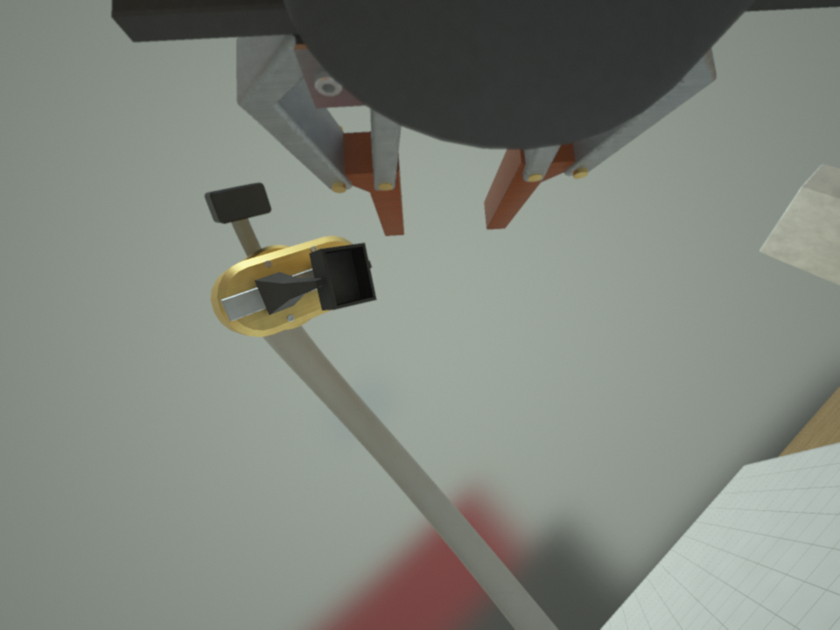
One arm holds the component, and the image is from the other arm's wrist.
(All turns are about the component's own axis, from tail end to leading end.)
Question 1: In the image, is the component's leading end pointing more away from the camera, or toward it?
toward
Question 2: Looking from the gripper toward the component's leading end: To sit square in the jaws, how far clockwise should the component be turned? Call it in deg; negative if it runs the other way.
9
